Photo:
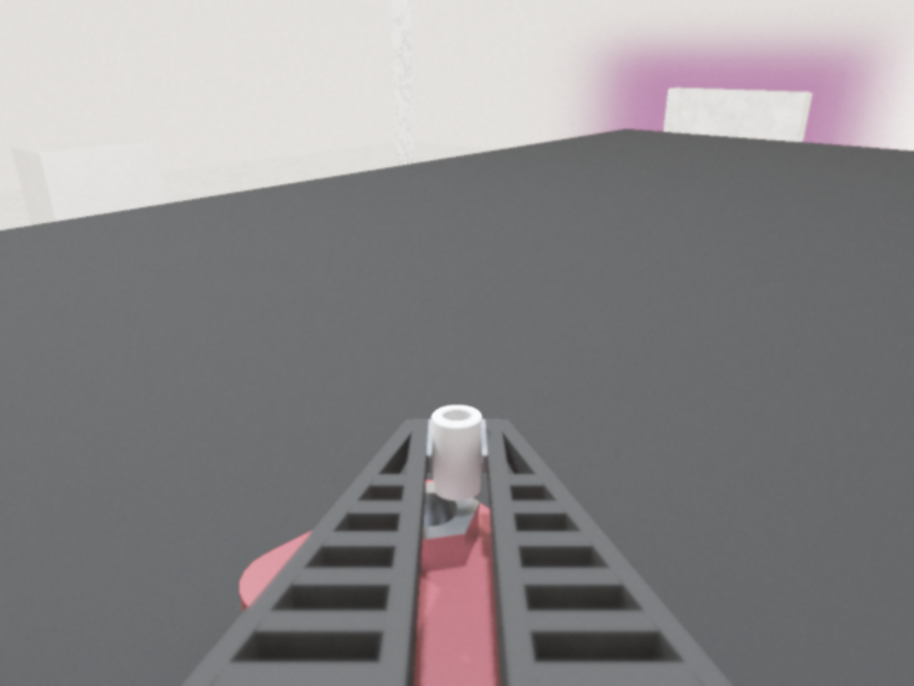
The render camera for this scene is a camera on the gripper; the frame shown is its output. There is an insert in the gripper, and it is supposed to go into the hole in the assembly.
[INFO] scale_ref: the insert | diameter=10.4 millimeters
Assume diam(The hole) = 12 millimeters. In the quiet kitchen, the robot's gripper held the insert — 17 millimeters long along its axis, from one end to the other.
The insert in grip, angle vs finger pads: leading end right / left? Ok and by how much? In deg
0°
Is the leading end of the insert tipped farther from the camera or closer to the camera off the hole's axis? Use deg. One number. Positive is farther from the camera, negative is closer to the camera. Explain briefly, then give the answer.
If it were straight, the insert would be seen about 54° from end-on
It's seen about 59° from end-on
Its top leans 59 - 54 = 5° farther from the camera, so its leading end points closer to the camera
Answer: -5
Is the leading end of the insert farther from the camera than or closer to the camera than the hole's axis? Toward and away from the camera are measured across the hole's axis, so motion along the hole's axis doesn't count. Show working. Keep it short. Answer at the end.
Leading end at (457, 487), hole at (430, 508)
Gap along the axis ≈ 3.8 mm
Pushed straight in, it lands at (457, 501)
Its miss has a component of 6.4 px farther from the camera
Scale that way ≈ 2.83 px/mm
Offset = 6.4 / 2.83 = 2.3 mm
Answer: farther
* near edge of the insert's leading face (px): (457, 500)
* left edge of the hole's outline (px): (403, 509)
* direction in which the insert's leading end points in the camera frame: [0.00, 0.95, 0.32]
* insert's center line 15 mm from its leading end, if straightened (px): (457, 428)
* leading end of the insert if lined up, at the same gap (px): (430, 494)
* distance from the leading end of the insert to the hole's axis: 6.3 mm
